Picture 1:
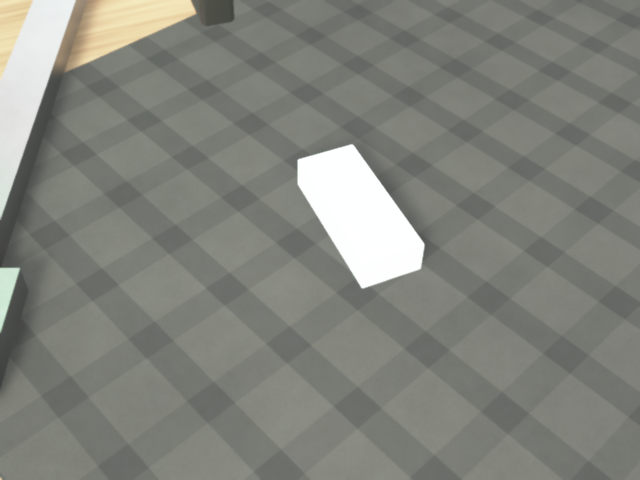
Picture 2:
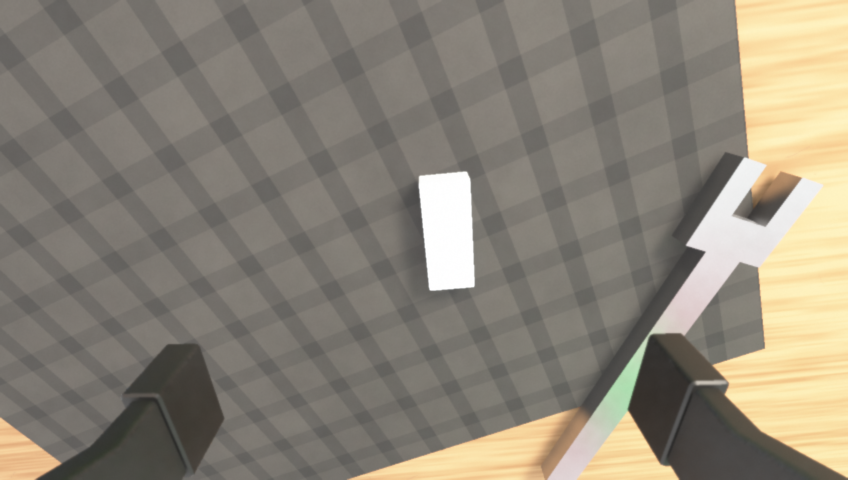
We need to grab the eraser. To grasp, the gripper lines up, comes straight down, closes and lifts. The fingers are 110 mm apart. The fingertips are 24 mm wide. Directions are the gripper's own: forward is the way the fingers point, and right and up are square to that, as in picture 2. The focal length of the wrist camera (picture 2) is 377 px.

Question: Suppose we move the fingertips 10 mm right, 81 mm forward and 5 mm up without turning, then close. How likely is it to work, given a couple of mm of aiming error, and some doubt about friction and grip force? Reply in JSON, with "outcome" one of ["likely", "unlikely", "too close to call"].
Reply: {"outcome": "unlikely"}
